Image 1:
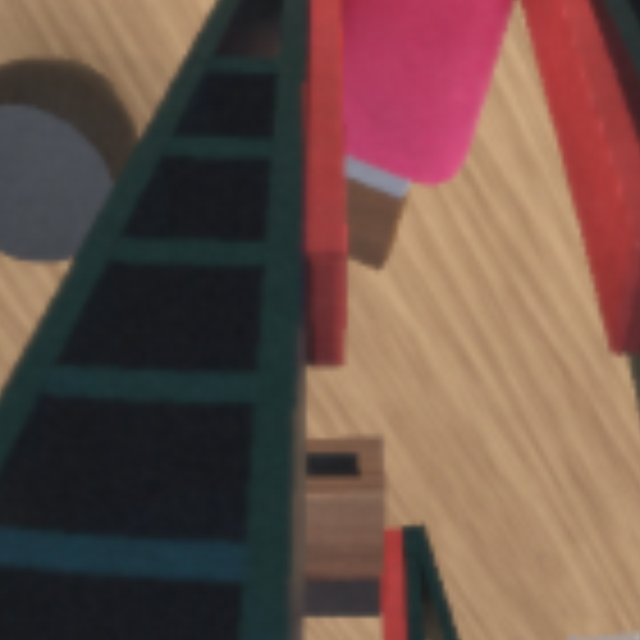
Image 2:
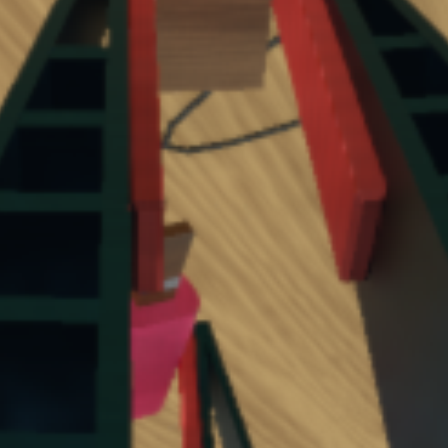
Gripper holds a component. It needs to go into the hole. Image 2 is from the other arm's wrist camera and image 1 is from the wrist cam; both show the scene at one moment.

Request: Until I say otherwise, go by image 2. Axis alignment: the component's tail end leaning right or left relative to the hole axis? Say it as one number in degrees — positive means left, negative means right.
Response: 10
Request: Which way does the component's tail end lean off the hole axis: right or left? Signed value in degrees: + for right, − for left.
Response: -10
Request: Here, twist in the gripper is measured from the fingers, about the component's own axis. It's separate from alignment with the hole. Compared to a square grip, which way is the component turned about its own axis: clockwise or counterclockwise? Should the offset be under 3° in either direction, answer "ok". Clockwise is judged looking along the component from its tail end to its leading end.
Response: clockwise
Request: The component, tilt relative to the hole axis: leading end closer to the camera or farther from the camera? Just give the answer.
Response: farther
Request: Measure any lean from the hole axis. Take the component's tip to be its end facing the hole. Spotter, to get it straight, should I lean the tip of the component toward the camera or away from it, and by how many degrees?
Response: Toward the camera, 7°
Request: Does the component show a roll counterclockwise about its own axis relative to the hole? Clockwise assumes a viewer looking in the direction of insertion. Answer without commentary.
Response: no
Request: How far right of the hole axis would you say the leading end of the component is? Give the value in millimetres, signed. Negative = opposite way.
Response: -2.8
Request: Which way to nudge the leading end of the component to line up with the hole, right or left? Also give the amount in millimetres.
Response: right, 2.8 mm
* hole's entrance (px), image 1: [326, 464]
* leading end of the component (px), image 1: [356, 253]
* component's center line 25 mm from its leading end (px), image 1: [416, 31]
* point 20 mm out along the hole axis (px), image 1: [325, 330]
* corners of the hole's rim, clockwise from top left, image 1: [296, 454], [357, 454], [357, 475], [295, 475]
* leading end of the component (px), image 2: [172, 229]
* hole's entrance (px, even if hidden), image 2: [203, 66]
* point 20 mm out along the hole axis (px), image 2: [197, 185]
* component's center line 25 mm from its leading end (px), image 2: [138, 342]
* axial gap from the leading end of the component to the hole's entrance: 29.3 mm
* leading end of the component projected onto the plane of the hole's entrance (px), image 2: [178, 65]
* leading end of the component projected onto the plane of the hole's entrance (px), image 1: [353, 462]
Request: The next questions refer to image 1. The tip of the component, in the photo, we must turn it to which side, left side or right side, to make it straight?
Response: right
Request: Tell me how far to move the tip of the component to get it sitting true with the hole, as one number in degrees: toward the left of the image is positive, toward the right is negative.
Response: -10°
